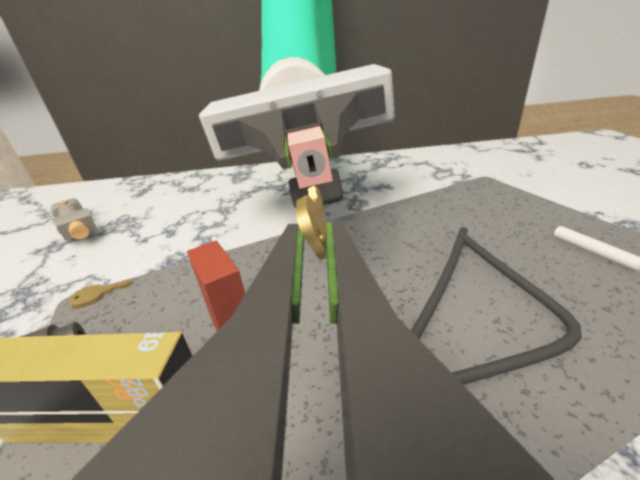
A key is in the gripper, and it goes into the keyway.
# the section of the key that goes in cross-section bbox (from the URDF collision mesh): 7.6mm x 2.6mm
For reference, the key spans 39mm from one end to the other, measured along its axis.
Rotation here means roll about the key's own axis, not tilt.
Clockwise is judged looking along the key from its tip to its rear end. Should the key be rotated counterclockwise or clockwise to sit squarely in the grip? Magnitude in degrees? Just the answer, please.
26.6° counterclockwise
